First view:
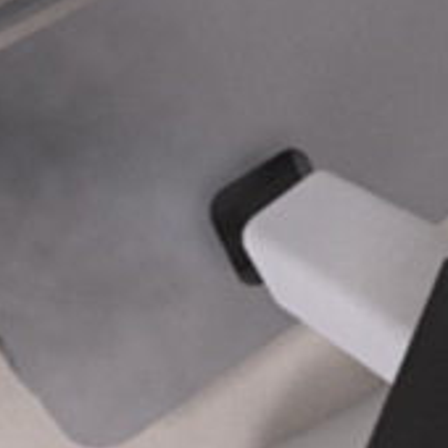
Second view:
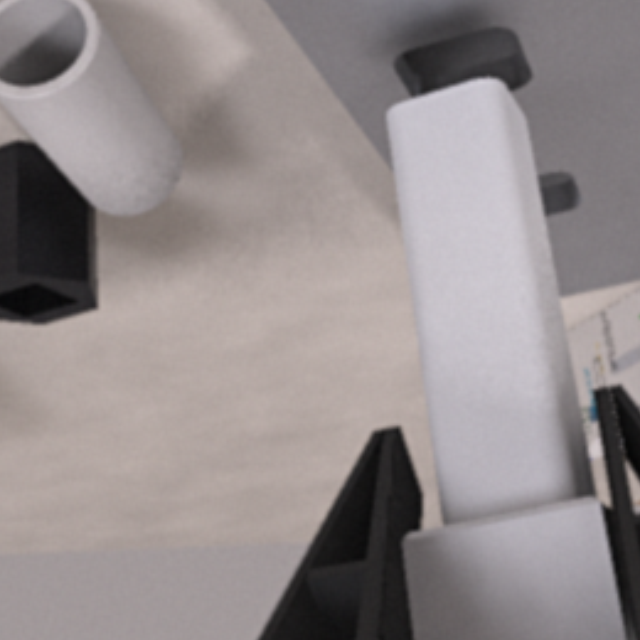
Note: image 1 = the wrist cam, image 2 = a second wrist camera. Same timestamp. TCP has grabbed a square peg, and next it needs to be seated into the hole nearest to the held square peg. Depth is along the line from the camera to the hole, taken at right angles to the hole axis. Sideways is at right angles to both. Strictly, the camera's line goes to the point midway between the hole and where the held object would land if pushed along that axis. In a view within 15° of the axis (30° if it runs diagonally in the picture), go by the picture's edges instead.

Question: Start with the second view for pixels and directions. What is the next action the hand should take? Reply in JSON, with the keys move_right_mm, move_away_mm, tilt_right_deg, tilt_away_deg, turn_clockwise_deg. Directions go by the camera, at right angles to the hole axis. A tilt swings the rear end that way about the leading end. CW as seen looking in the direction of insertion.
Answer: {"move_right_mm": 2.1, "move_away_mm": -1.4, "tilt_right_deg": 0, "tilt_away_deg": 0, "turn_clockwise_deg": 4}

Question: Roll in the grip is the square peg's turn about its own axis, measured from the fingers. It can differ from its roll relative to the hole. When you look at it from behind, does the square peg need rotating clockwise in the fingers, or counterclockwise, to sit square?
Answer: clockwise

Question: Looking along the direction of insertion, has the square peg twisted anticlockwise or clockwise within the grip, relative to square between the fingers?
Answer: anticlockwise

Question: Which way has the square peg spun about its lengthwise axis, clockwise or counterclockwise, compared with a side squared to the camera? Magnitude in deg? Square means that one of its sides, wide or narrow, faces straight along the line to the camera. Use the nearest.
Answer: Counterclockwise, 14°

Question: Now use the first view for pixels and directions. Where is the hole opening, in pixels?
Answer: x=273, y=217

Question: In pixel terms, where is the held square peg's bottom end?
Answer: x=306, y=239

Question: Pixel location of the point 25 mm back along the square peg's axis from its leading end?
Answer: x=398, y=294

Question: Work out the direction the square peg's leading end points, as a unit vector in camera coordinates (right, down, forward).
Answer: [-0.60, -0.27, 0.75]

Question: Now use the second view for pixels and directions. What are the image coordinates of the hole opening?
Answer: x=464, y=70

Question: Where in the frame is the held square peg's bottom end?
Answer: x=457, y=118

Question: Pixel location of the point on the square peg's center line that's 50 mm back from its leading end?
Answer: x=511, y=446

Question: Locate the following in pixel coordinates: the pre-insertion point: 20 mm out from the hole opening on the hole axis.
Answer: x=484, y=190

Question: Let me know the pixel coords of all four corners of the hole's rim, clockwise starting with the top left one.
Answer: x=385, y=56, x=511, y=21, x=536, y=84, x=422, y=114

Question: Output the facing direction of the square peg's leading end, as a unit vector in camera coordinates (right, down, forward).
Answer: [-0.14, -0.92, 0.37]

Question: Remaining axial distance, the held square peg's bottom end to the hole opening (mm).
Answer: 7.0 mm

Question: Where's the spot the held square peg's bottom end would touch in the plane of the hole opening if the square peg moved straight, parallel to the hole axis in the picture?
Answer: x=451, y=78

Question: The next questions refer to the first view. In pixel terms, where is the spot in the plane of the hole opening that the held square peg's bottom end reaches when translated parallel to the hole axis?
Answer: x=284, y=226
